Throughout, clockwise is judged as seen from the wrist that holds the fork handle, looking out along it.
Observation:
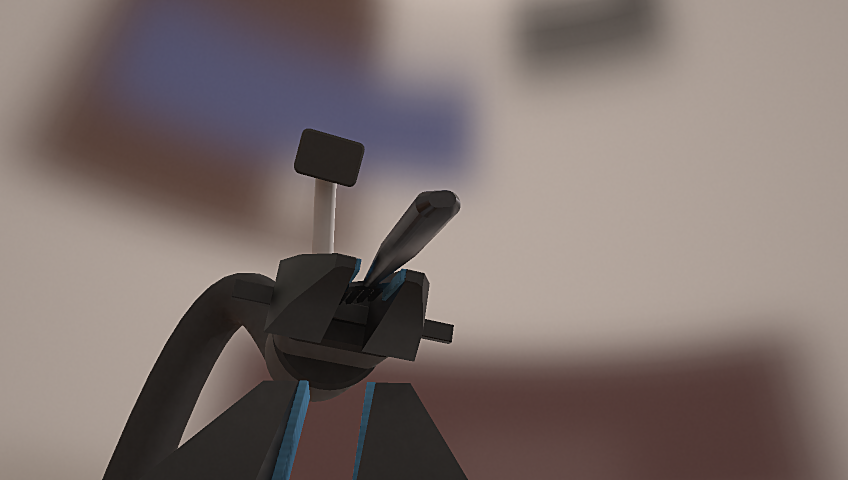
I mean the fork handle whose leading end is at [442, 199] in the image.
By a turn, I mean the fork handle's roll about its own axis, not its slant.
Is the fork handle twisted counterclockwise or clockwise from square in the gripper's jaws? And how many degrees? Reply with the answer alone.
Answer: clockwise, 19°

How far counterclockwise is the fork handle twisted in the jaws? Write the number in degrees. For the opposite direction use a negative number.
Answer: -19
